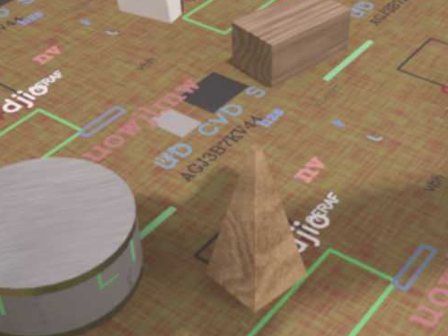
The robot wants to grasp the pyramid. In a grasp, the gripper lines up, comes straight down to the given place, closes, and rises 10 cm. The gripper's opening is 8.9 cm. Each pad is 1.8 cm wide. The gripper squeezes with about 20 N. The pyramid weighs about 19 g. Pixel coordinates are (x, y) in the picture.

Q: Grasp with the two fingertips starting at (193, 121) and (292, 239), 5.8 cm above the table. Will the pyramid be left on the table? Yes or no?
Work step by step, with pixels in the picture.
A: Way in: clear.
The fingers overlap it by 1.7 cm from their tips.
Width at the pads: 1.1 cm
Once gripped, the pads press on it about 10° from head-on.
Weight: about 19 g
Center of mass: (256, 242), 0.1 cm horizontally from the middle of where it's gripped
The pads can hold that.
Answer: No
